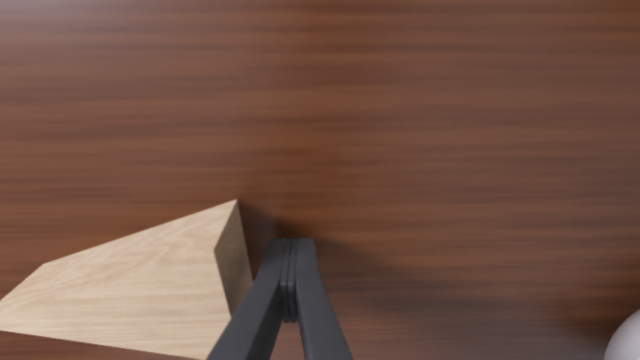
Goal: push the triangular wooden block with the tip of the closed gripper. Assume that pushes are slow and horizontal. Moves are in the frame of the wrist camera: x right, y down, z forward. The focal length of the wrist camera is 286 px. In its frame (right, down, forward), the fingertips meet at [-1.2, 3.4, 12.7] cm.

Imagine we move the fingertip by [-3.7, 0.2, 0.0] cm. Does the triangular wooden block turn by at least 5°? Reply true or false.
false

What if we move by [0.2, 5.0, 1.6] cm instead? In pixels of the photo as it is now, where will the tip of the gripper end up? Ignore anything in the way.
[300, 348]
